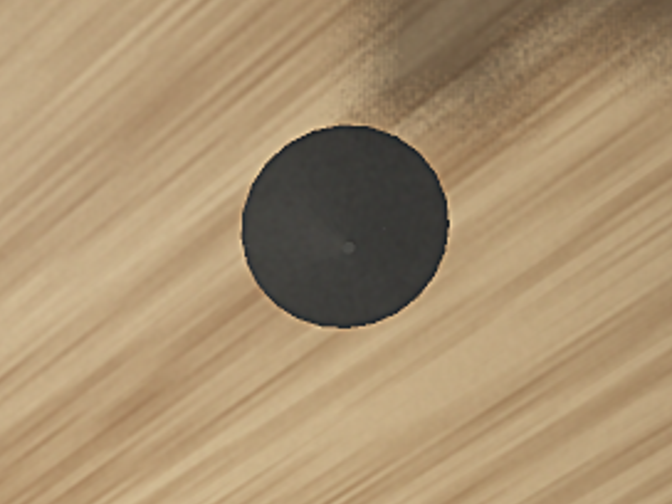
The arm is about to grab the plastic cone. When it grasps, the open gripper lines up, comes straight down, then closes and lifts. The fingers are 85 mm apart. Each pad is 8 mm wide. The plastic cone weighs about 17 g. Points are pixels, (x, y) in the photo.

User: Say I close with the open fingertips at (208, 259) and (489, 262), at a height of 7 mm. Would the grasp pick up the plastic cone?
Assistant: No
